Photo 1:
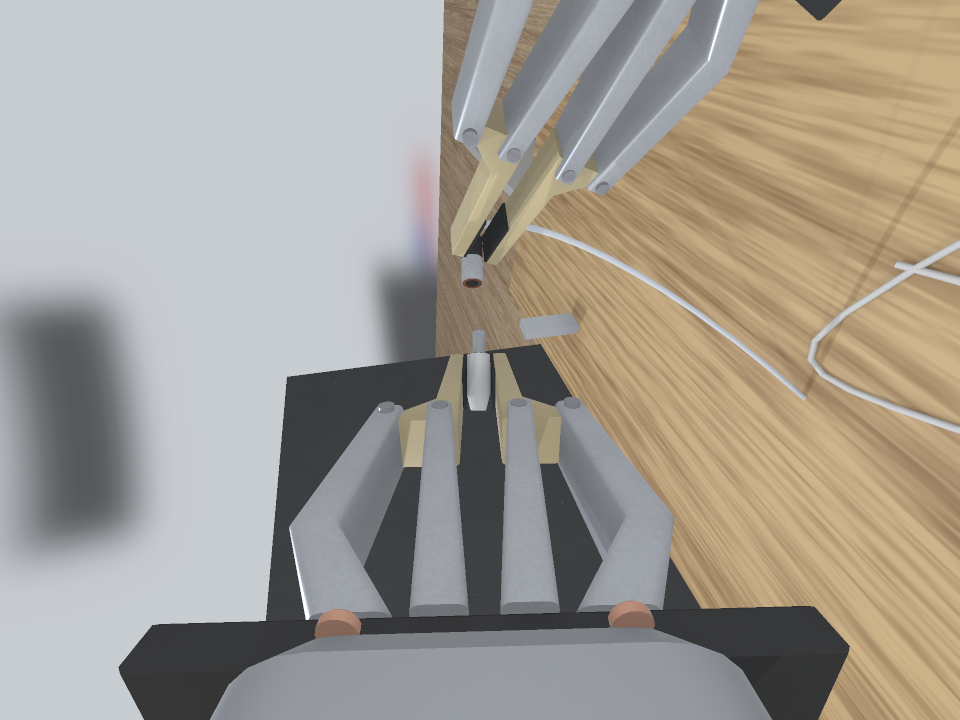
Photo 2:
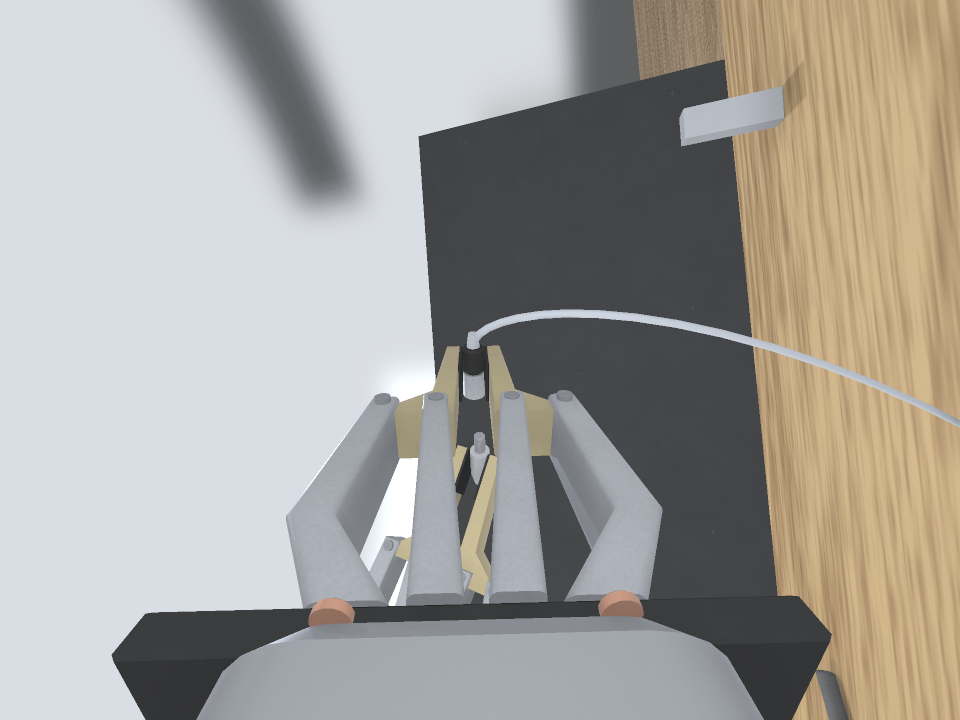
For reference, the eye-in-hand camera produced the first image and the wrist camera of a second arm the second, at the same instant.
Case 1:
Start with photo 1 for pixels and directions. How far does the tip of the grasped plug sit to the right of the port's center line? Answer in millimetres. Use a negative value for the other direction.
2.4
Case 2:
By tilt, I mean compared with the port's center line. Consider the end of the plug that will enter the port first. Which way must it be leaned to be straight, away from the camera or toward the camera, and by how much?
Away from the camera, 5°
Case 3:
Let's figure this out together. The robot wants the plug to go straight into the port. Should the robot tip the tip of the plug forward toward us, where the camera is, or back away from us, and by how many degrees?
Back away from us, 5 degrees.
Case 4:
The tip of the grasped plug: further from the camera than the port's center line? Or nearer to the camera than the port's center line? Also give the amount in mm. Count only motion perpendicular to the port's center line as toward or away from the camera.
Nearer, 0.7 mm
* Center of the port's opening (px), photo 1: (472, 283)
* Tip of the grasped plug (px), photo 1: (479, 330)
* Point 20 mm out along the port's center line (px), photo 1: (473, 325)
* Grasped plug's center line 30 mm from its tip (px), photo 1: (478, 400)
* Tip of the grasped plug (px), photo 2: (479, 434)
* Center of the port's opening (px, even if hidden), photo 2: (474, 393)
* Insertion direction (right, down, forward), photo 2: [-0.01, -0.87, -0.49]
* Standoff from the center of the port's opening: 22.7 mm
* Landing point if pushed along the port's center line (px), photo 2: (478, 395)
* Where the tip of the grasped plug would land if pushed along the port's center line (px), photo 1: (477, 282)
